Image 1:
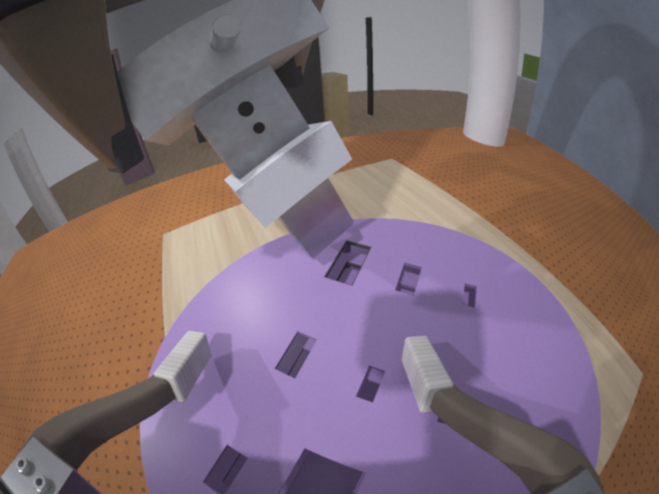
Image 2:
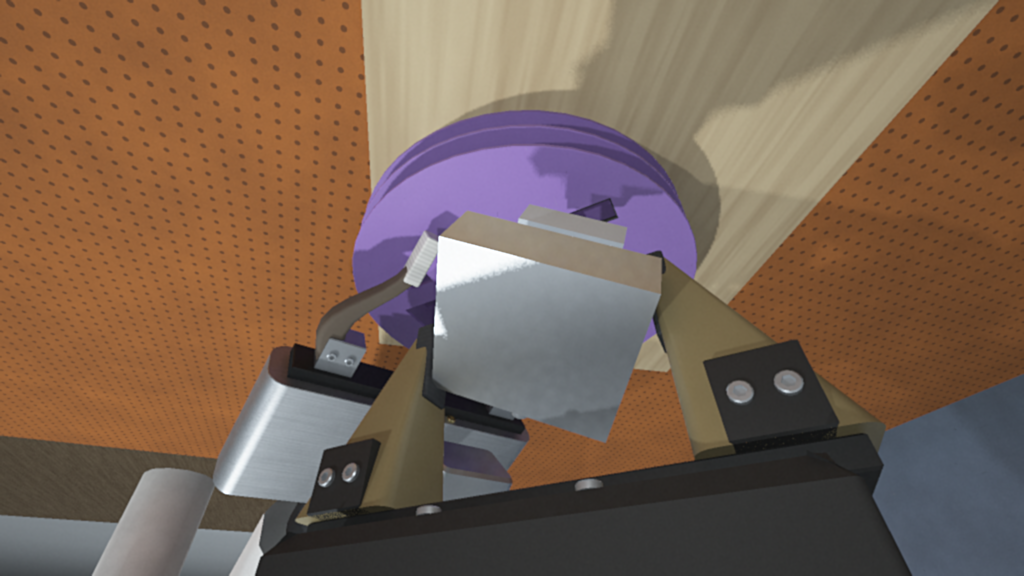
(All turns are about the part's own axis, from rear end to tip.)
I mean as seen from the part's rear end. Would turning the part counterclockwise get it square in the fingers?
yes
